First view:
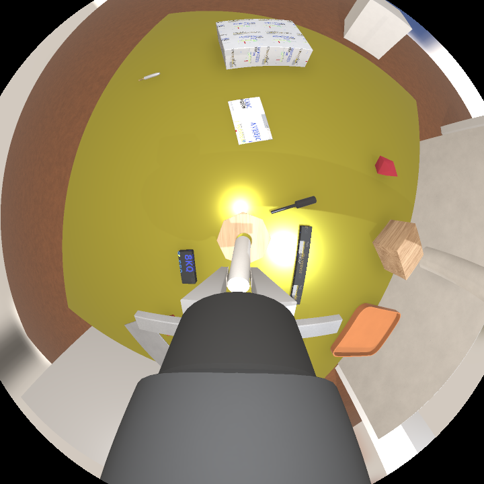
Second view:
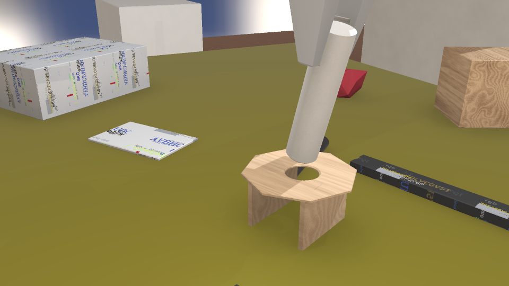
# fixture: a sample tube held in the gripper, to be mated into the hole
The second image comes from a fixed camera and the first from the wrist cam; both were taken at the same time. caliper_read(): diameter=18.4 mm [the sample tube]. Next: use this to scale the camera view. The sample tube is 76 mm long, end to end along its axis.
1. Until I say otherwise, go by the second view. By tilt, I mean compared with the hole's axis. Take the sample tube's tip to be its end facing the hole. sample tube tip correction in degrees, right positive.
11
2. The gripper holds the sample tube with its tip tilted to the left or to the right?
The tip is tilted to the left.
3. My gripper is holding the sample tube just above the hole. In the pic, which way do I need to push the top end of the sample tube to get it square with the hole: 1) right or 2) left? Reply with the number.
2
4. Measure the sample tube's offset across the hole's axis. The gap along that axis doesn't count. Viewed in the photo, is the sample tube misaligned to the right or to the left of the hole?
Left
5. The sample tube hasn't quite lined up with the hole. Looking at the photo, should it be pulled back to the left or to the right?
It should be pulled back to the right.
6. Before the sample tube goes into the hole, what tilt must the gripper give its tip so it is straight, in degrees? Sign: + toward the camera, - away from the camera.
+12°
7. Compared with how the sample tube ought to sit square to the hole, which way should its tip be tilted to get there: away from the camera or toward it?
Toward it
